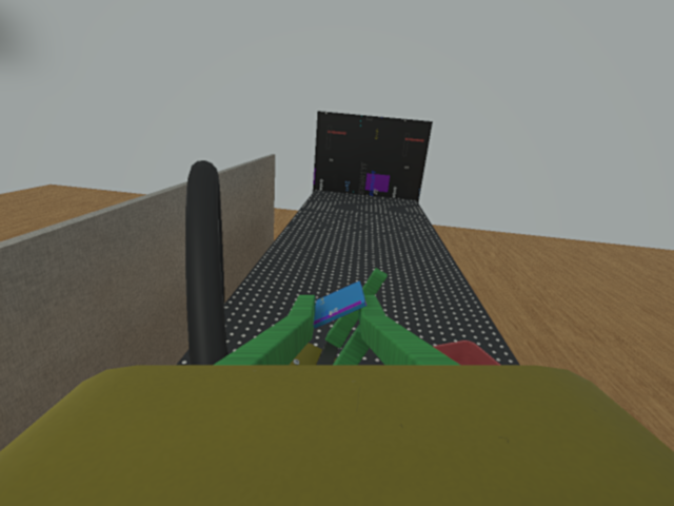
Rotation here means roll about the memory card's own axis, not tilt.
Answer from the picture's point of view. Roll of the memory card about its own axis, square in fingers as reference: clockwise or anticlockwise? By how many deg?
anticlockwise, 25°
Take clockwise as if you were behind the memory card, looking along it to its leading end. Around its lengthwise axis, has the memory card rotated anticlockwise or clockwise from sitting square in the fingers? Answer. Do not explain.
anticlockwise
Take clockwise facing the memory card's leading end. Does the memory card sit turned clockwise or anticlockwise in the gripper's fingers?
clockwise
